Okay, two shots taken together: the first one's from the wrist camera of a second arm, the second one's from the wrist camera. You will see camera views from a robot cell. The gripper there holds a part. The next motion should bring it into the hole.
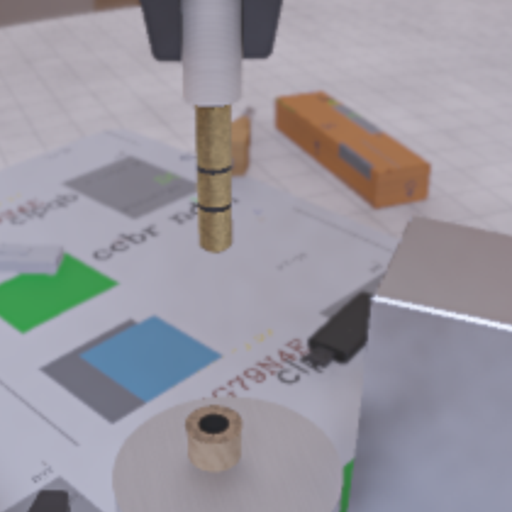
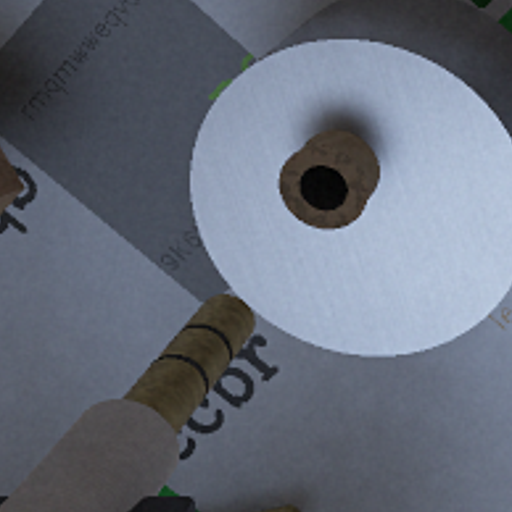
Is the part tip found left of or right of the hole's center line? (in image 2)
Right

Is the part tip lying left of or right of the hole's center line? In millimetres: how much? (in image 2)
Right, 1.2 mm

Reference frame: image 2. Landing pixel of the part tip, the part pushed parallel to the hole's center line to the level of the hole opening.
(332, 188)

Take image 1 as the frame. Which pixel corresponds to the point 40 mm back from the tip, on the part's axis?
(211, 40)

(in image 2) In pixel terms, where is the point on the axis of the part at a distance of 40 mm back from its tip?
(83, 500)

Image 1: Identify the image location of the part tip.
(215, 247)

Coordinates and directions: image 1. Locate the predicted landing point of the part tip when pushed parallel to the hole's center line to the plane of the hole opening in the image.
(219, 424)

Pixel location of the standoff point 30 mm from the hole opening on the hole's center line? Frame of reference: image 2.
(257, 268)

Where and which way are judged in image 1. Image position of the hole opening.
(213, 424)

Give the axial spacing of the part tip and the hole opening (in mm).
44.1 mm

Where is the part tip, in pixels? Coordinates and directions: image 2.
(230, 315)

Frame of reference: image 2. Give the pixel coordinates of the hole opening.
(323, 188)

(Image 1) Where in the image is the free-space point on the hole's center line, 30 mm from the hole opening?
(210, 309)

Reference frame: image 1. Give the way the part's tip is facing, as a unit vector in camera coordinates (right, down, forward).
[0.00, 0.79, 0.61]
